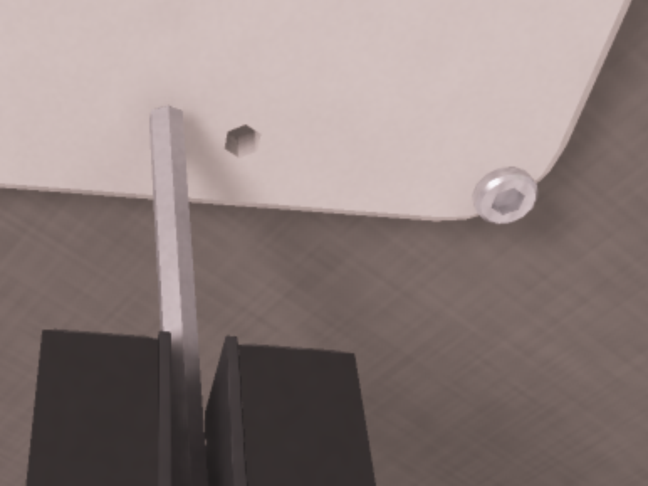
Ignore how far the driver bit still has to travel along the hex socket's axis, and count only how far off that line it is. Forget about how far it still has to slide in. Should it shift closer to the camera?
No
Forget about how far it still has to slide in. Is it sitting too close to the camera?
Yes
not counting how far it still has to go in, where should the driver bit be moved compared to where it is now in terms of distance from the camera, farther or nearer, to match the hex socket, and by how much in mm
farther, 5 mm
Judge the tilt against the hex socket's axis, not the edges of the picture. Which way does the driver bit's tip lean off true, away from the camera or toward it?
Toward
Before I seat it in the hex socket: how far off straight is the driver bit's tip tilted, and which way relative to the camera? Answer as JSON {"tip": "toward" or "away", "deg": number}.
{"tip": "toward", "deg": 31}
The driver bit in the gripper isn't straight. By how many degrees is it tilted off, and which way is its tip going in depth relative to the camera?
31°, tip toward the camera
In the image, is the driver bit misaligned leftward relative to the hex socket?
Yes
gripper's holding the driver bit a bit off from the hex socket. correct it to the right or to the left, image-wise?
to the right
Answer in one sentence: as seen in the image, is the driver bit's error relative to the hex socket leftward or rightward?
Its error is leftward.
